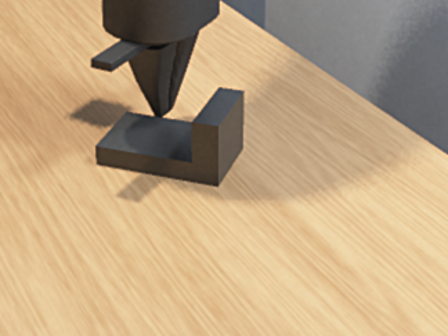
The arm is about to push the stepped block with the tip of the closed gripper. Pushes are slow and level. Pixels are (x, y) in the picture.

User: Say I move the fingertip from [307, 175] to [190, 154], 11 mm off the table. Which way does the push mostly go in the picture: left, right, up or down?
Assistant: left

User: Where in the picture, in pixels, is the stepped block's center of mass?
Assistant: [184, 141]

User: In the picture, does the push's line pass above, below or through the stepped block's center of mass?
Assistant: Below it

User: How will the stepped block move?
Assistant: It slides, and turns clockwise by about 10° (seen from above).
